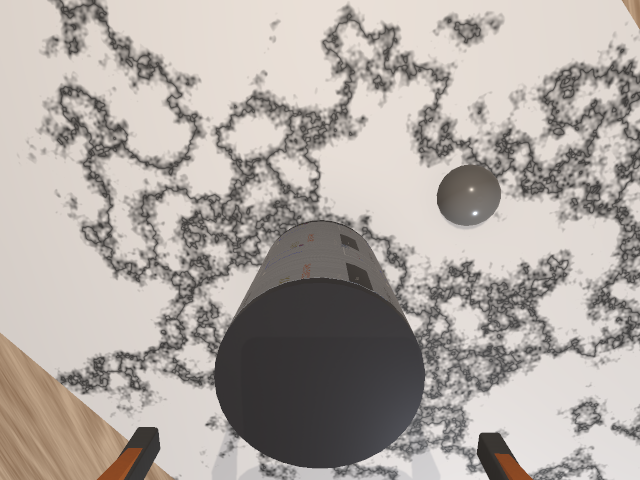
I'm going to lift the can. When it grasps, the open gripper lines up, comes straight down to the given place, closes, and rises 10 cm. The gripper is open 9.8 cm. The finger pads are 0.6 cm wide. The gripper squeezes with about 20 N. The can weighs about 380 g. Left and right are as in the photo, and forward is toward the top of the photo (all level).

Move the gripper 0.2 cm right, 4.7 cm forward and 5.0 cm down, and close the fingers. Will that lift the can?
No

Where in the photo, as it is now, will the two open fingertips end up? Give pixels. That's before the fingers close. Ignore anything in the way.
(205, 249) and (443, 252)

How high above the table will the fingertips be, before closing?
7.8 cm

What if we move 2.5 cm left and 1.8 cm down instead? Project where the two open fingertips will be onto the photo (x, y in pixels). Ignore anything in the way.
(112, 397) and (386, 402)

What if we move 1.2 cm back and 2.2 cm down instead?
(188, 421) and (450, 425)

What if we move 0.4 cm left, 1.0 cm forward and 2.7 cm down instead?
(177, 361) and (439, 365)

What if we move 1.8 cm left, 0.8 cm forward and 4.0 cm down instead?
(156, 348) and (396, 351)

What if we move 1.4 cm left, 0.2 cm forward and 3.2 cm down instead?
(158, 371) and (407, 375)
